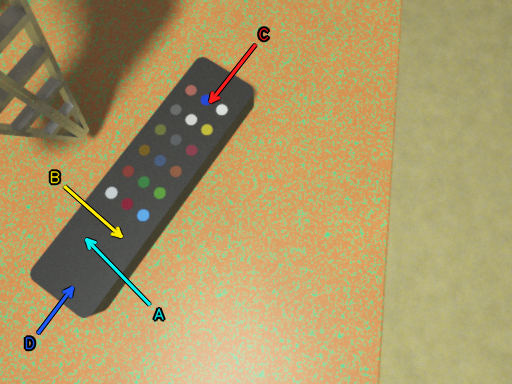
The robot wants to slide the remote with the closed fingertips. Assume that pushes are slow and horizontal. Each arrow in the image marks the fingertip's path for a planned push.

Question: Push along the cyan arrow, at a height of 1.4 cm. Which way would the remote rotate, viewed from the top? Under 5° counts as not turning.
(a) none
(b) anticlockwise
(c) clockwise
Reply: c
